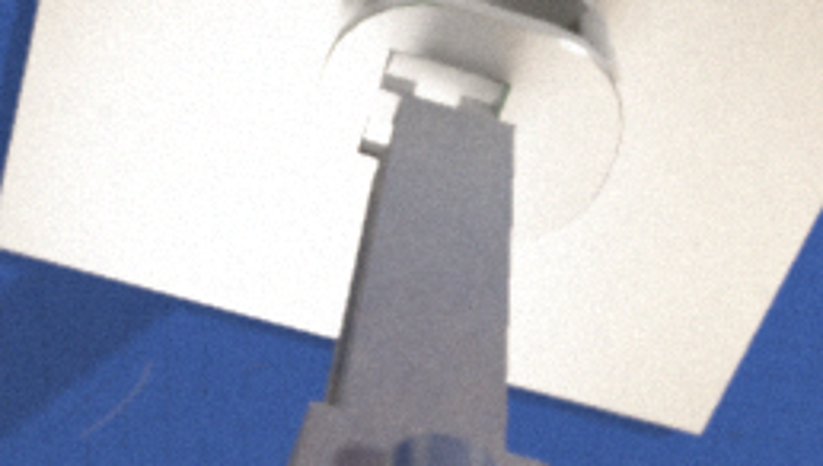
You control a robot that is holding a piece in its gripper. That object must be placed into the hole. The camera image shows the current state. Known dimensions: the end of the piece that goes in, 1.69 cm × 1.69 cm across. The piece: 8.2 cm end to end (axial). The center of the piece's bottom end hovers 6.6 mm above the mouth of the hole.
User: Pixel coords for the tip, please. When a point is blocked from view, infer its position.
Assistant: (441, 153)
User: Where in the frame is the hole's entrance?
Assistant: (432, 119)
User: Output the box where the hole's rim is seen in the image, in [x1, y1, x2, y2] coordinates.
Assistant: [363, 54, 501, 181]
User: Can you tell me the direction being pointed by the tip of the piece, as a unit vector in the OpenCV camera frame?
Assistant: [0.06, -0.48, 0.88]
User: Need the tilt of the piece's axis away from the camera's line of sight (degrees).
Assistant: 38 degrees
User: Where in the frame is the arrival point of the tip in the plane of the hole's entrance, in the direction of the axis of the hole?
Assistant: (442, 129)
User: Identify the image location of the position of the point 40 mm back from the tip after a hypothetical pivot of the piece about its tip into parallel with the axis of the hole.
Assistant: (431, 341)
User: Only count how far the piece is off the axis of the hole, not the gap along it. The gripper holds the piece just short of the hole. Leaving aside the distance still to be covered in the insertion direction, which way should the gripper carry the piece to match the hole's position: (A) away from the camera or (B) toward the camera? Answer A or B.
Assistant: B
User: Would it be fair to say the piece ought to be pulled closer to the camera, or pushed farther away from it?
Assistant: pulled
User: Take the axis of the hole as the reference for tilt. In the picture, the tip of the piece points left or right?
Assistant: right
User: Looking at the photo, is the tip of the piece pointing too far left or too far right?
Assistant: It's pointing too far right.
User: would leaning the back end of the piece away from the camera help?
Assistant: no
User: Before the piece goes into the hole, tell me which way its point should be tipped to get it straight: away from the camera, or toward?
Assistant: Away
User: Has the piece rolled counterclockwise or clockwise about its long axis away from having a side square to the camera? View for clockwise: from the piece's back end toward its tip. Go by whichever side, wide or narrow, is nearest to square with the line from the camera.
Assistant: Clockwise
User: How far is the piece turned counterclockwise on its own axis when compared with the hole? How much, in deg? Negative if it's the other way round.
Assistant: 0
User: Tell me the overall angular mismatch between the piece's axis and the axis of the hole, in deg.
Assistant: 7 degrees
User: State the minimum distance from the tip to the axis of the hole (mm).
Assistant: 2 mm
